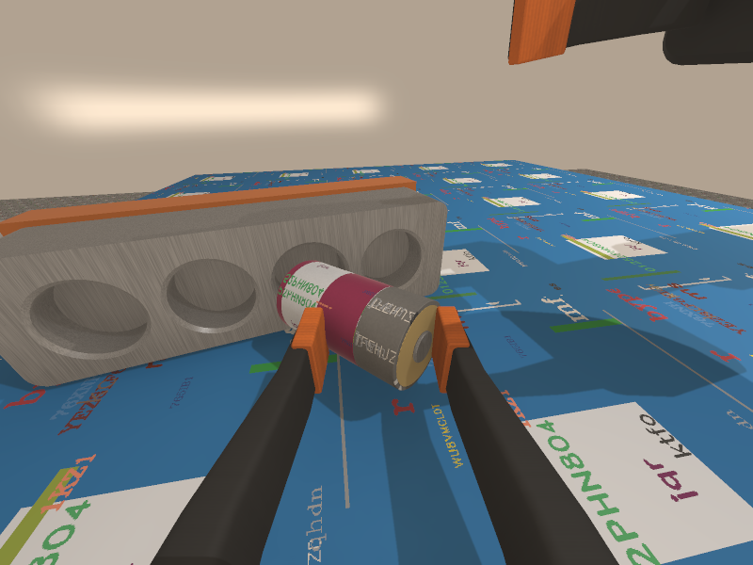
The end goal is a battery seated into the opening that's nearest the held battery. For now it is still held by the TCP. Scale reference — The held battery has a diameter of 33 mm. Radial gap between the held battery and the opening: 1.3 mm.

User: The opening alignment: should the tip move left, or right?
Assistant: right
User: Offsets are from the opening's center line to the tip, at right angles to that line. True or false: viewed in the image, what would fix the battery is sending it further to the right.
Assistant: True
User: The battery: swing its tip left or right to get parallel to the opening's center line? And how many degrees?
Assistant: 30.6° right
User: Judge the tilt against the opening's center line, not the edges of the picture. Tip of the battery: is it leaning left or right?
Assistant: Left.
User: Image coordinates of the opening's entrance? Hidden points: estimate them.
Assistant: [312, 279]
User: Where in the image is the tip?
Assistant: [307, 294]
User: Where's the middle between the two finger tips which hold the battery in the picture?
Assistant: [379, 331]
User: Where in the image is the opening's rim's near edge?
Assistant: [301, 247]
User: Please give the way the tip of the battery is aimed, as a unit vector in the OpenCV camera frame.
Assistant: [-0.78, -0.28, 0.55]
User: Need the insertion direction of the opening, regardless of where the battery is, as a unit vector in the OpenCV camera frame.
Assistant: [-0.36, -0.48, 0.80]
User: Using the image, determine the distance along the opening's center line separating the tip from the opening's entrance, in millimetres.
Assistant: 11.1
